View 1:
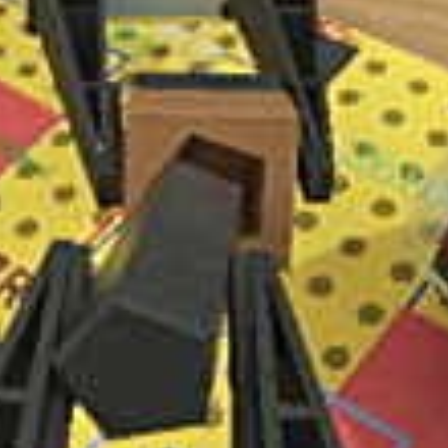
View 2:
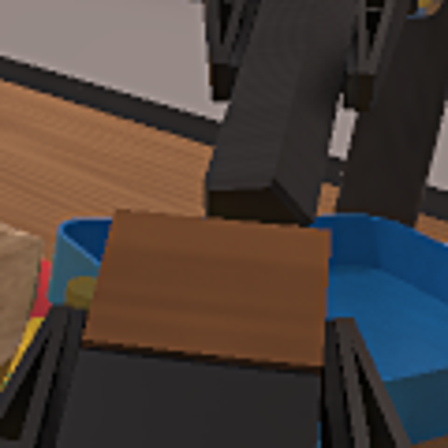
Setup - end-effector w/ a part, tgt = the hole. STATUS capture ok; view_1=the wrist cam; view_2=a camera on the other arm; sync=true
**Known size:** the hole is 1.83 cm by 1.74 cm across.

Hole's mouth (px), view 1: (209, 195)
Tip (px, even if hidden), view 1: (190, 214)
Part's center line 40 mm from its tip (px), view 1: (151, 332)
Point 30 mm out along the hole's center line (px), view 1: (216, 267)
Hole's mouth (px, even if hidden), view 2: (221, 279)
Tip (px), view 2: (251, 218)
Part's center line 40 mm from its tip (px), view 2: (300, 31)
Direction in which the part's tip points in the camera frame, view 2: [-0.25, 0.70, -0.67]
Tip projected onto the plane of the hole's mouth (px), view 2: (243, 280)
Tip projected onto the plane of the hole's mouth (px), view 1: (190, 193)
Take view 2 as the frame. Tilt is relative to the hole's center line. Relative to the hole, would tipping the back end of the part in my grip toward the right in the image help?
No
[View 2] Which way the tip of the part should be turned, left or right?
It should be turned to the right.
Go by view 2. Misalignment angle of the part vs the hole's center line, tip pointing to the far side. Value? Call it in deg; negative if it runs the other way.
1
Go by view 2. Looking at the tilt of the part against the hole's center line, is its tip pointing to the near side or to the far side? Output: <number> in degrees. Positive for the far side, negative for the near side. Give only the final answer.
1
